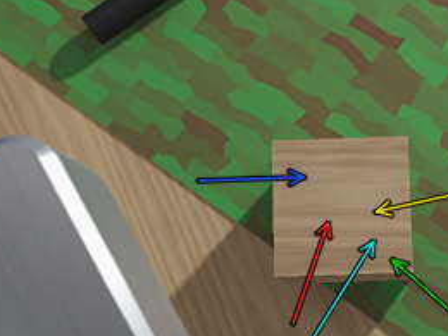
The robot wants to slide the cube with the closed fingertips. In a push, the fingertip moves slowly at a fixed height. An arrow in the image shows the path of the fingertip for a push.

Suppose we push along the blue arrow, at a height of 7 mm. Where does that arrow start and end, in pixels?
From [198, 180] to [303, 177]

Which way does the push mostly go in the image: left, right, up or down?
right

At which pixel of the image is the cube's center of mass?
[345, 214]

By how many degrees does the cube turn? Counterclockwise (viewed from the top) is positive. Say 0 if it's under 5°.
-17
